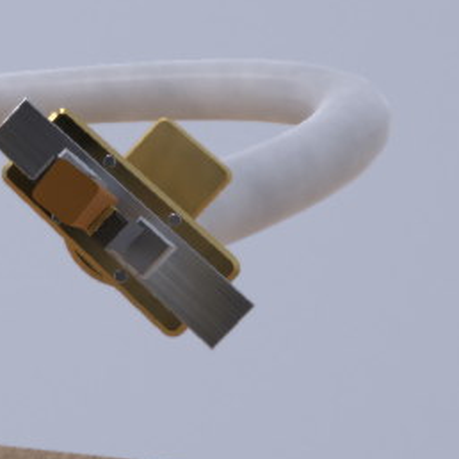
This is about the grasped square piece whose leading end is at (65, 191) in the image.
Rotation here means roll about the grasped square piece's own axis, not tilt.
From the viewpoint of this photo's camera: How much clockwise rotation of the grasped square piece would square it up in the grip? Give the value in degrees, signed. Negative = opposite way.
+5
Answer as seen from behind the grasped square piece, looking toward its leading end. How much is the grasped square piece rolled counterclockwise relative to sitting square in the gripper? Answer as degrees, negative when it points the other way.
-5
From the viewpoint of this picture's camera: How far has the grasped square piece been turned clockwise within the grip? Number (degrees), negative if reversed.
-5
